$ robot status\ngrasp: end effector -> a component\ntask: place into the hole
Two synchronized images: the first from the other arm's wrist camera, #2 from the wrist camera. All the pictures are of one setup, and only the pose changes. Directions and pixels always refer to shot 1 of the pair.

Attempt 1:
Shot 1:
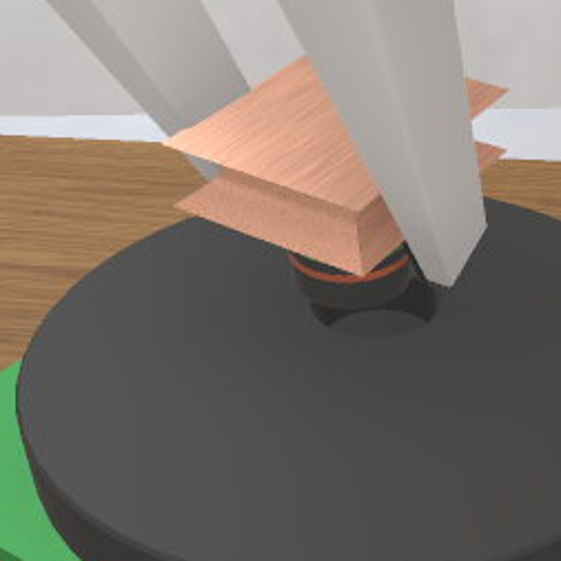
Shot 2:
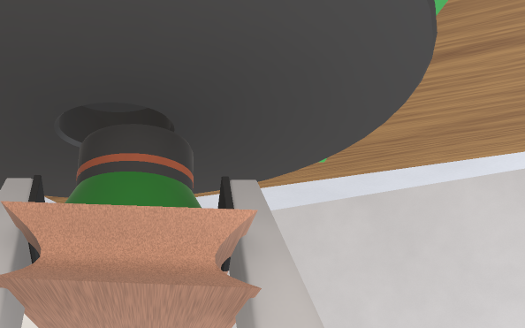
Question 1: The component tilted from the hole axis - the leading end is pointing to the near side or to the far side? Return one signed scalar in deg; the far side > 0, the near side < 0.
+4
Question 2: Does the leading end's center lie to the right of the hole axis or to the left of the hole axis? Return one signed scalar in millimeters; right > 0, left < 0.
-5.1
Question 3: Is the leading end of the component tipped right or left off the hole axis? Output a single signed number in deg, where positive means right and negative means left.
+1

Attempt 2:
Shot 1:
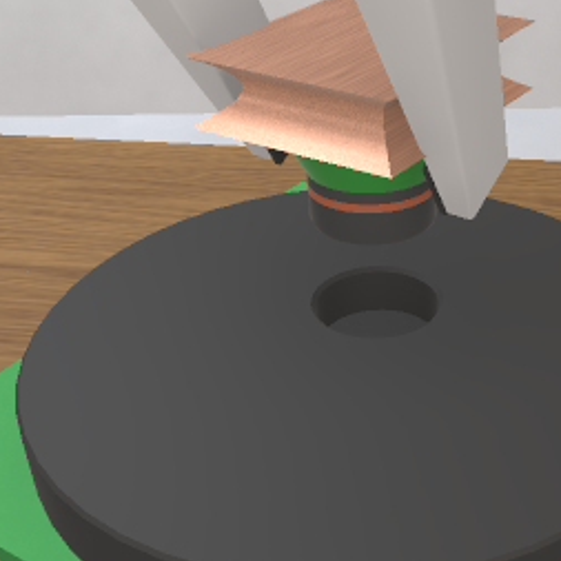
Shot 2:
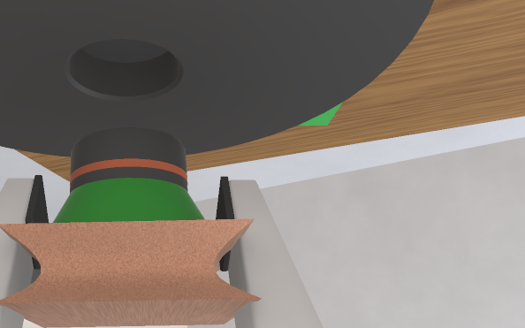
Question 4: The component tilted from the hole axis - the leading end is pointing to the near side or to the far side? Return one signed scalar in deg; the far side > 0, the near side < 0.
-3
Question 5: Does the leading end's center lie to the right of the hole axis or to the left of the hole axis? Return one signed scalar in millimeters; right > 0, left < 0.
0.0
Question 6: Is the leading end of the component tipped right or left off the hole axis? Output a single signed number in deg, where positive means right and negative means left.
0

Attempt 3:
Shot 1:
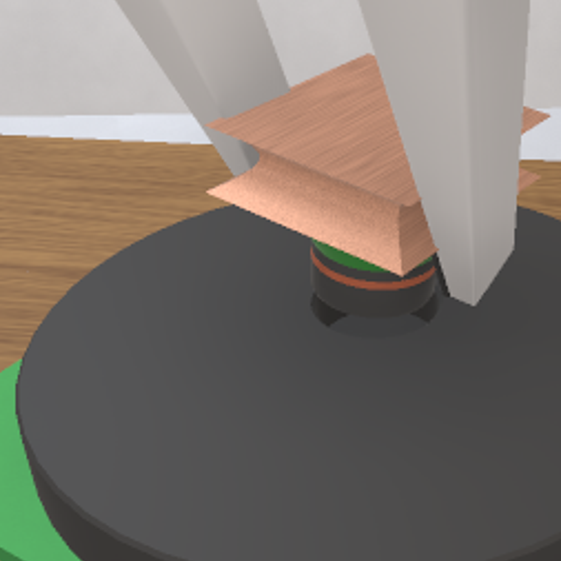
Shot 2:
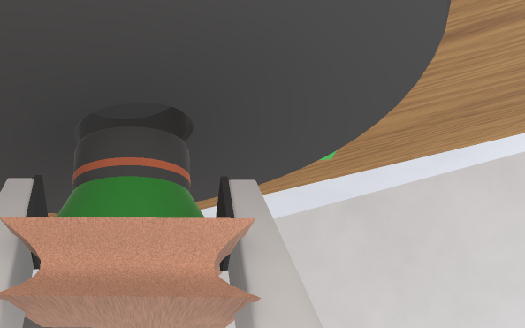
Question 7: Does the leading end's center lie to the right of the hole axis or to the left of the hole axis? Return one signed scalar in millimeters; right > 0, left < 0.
-0.9
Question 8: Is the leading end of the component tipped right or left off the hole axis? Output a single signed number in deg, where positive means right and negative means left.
-6

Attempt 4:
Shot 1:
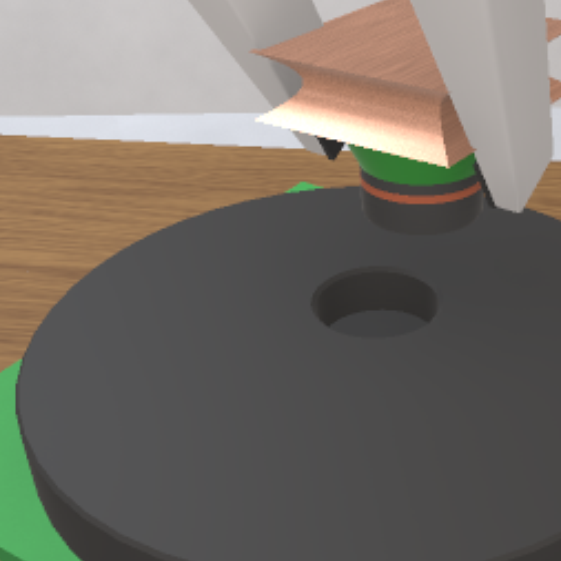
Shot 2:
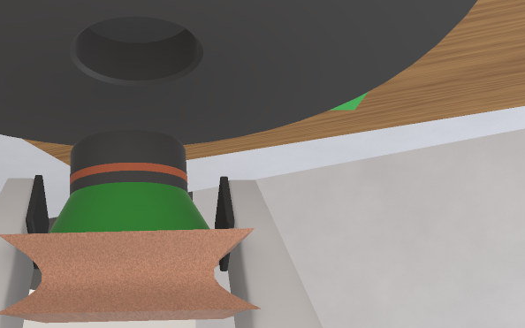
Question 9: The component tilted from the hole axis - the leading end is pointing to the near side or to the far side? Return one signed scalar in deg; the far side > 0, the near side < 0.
-4
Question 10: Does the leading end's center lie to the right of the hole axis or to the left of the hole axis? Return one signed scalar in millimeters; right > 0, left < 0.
+10.5
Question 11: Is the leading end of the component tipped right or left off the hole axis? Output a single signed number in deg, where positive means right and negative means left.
0

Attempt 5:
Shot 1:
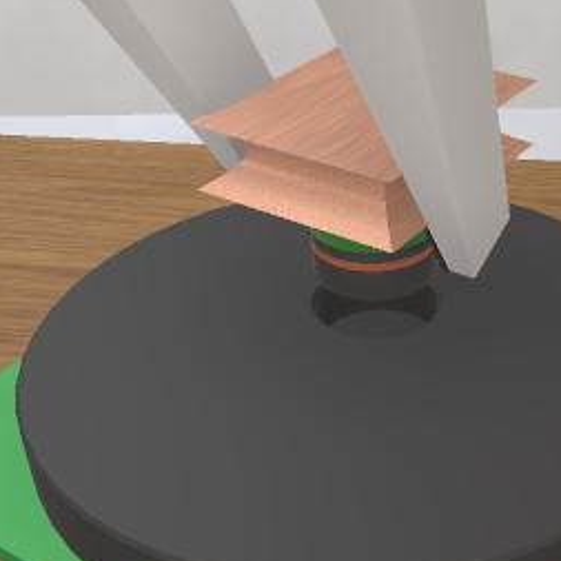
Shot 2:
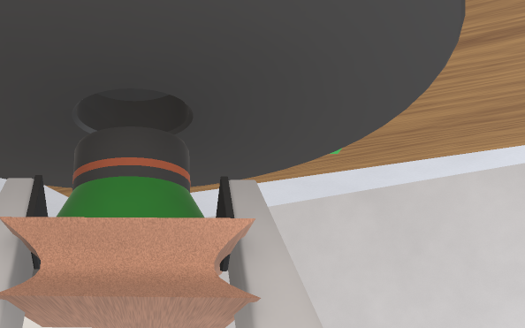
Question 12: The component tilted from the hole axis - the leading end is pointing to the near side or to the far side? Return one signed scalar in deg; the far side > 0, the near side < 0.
0
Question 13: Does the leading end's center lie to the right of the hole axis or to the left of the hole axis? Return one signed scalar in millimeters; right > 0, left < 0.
0.0
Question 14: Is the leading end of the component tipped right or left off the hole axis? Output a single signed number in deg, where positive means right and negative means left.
0
